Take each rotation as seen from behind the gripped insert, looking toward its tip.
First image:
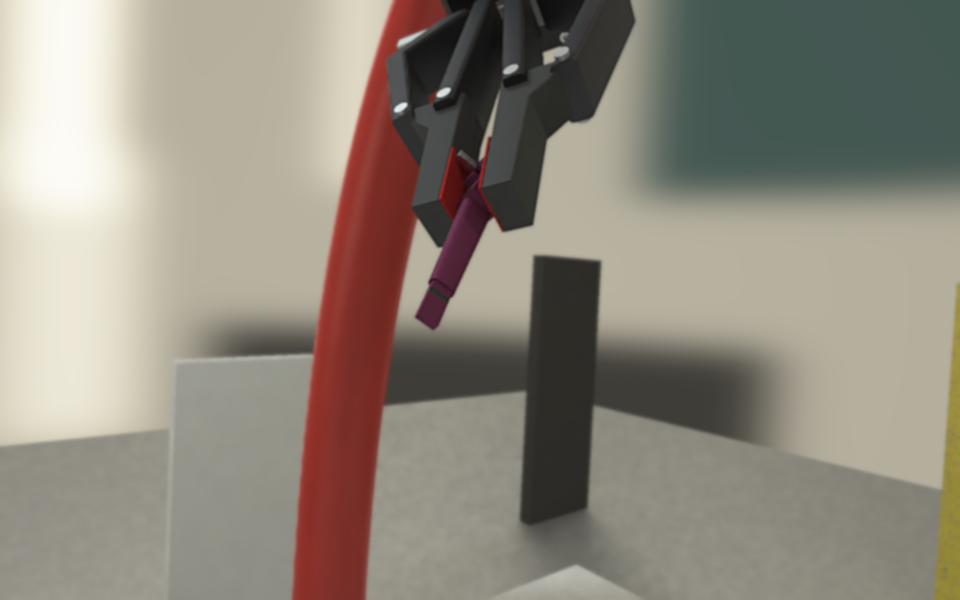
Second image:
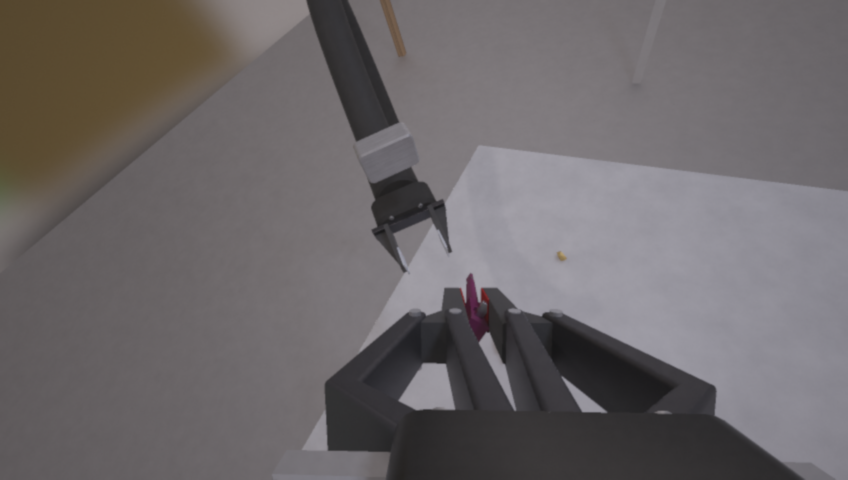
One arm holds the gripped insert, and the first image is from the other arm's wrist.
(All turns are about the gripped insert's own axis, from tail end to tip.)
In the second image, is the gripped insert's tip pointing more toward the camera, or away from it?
Away
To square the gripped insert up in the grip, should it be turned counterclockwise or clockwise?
Counterclockwise
